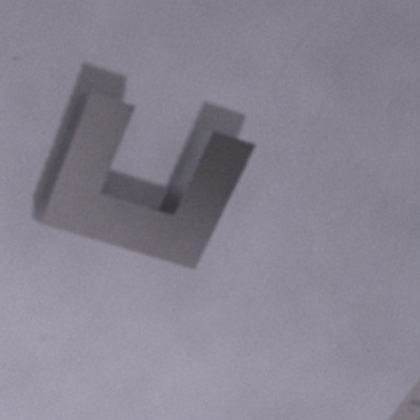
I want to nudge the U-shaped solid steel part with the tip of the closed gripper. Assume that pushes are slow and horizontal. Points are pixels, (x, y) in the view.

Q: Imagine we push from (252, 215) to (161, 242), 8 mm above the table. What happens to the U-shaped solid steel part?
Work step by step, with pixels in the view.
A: In the view, it goes mostly left.
The center of mass is at (134, 192).
The push's line passes below the center of mass.
Pushing left, below the center of mass, turns it clockwise.
Answer: It slides, and turns clockwise by about 20° (seen from above).
